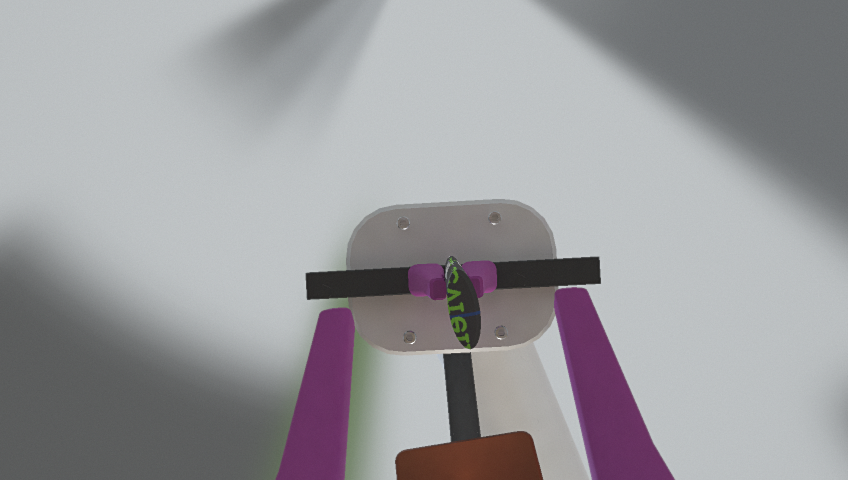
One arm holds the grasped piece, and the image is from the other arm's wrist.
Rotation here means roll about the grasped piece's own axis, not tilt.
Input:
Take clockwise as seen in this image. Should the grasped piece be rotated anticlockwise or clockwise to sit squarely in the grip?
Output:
clockwise

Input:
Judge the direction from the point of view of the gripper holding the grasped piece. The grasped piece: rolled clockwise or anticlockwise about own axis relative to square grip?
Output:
clockwise

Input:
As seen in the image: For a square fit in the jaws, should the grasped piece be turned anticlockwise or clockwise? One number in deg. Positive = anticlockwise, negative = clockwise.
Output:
-6

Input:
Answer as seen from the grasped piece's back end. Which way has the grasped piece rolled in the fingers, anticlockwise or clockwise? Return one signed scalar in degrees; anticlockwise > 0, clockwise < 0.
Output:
-6
